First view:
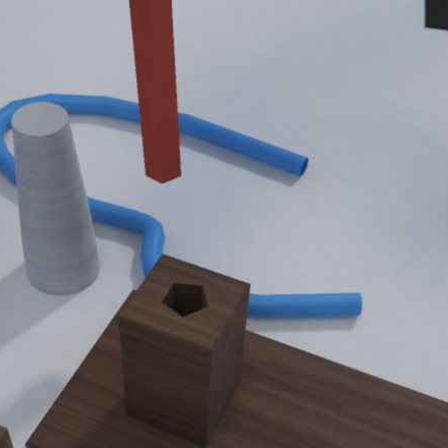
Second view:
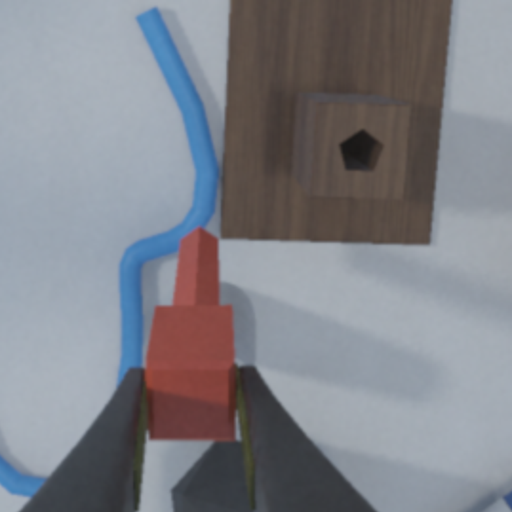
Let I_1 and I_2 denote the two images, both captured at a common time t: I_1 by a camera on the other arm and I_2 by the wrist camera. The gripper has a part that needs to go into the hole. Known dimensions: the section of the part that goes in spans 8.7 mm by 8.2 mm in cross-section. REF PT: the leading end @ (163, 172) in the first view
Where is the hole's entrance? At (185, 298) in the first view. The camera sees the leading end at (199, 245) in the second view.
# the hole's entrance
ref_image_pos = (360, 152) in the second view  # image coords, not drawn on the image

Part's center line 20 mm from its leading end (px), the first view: (158, 97)
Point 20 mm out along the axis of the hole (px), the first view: (187, 227)
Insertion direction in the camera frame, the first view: [-0.02, 0.61, 0.79]
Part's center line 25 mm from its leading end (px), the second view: (197, 281)
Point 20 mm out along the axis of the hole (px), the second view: (379, 164)
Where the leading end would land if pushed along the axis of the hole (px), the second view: (199, 244)
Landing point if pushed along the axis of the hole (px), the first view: (163, 174)

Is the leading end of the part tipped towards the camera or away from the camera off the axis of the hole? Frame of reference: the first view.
Towards

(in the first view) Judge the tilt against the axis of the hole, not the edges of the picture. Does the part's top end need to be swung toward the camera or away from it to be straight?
The top end needs to be swung toward the camera.

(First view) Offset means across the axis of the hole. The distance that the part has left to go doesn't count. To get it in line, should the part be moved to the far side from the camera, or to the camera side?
To the camera side, 41 mm.

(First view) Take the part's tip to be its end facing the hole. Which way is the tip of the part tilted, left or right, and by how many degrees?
Right, 3 degrees

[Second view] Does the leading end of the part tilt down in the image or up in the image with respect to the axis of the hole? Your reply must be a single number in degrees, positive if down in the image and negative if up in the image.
-4

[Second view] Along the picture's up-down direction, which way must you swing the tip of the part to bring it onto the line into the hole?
Downward
